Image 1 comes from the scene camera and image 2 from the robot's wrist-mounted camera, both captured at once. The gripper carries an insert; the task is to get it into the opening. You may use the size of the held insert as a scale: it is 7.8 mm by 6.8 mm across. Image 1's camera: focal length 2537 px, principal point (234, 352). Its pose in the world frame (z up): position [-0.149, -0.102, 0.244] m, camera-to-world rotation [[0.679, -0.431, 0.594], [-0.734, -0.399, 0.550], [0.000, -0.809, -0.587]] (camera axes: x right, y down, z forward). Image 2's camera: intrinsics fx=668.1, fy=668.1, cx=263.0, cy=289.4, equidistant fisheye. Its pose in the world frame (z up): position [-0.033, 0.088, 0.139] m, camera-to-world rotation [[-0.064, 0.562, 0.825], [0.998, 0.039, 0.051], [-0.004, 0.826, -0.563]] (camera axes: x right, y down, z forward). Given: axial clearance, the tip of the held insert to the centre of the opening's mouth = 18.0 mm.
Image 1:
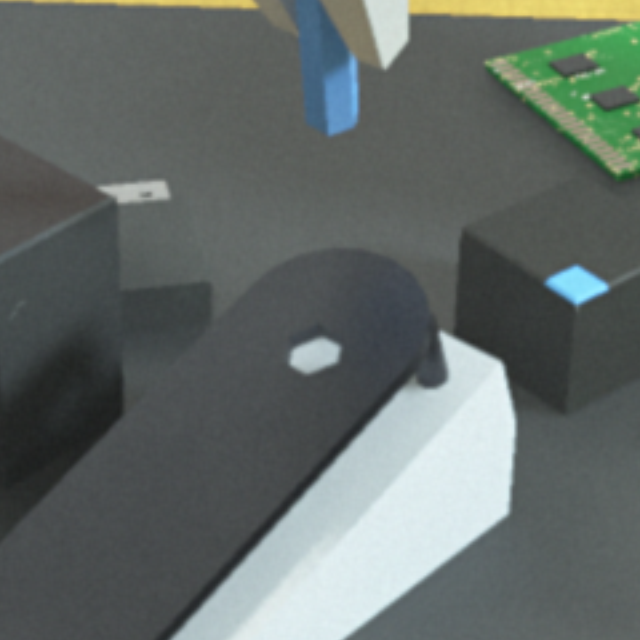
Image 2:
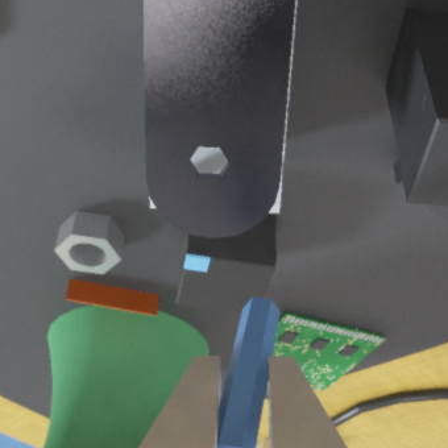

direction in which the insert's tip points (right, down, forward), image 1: [0.08, 0.59, 0.80]
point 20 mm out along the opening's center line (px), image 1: (283, 253)
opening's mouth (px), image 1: (312, 348)
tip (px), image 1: (332, 114)
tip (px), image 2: (261, 310)
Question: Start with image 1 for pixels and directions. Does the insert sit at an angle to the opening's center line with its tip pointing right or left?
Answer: left
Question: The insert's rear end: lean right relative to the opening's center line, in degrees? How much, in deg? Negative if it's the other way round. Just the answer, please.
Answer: 7
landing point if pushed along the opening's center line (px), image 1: (355, 201)
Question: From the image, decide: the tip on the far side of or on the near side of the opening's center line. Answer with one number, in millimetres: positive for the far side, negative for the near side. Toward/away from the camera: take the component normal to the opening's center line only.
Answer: 24.9
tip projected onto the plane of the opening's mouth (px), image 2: (260, 261)
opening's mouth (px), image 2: (208, 163)
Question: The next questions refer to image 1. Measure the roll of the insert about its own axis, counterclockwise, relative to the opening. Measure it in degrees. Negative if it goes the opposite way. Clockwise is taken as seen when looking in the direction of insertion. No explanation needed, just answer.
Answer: 2
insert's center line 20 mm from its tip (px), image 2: (247, 379)
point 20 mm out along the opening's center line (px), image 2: (203, 211)
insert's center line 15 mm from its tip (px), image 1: (326, 40)
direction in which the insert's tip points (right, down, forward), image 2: [0.13, -0.62, 0.77]
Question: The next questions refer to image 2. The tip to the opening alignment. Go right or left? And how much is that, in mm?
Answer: 12.1 mm left
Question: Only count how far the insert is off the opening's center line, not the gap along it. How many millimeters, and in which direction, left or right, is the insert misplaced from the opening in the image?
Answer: 12.1 mm, right
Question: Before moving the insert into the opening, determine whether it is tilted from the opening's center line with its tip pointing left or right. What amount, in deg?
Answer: 9° right
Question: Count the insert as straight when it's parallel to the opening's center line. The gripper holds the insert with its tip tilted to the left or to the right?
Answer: The tip is tilted to the right.
